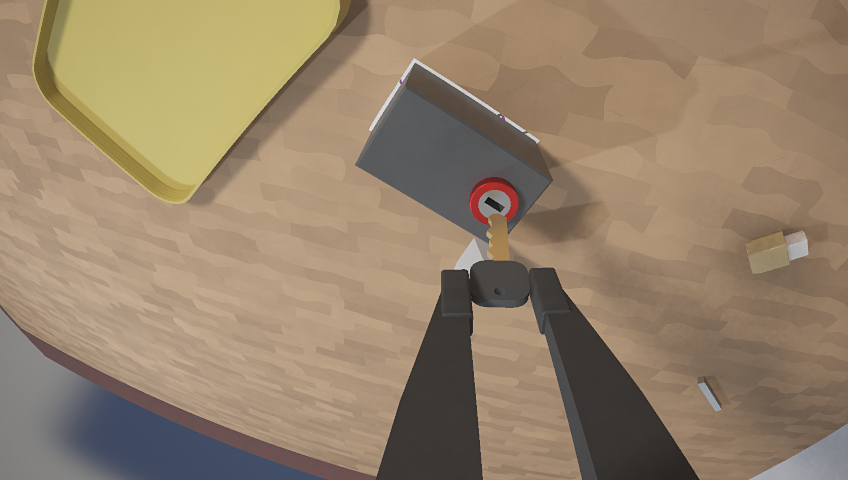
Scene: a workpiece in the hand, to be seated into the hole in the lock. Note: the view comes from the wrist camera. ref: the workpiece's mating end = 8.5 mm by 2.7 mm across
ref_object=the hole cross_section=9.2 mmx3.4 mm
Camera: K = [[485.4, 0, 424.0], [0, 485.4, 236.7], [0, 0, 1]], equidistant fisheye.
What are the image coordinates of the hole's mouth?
(494, 204)

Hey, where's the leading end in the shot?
(495, 216)

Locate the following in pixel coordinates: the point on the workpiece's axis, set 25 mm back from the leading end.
(497, 252)

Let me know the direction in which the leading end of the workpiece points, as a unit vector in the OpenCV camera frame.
[0.09, -0.59, 0.80]

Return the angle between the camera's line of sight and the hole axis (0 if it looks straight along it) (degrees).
27

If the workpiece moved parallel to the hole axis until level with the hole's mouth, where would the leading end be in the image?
(494, 204)

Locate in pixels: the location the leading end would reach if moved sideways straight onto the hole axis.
(496, 216)

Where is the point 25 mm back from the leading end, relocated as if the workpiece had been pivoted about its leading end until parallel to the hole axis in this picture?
(500, 246)

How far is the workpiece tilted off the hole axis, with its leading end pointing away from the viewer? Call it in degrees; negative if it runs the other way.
-5

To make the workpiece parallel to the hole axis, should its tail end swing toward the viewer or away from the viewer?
toward

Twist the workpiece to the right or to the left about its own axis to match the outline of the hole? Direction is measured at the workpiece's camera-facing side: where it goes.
right

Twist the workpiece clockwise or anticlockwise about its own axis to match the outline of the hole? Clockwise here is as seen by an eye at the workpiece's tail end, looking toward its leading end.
clockwise

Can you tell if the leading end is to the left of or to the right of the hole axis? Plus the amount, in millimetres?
0 mm

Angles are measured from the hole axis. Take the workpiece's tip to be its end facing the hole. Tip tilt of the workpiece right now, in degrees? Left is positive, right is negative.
-3°
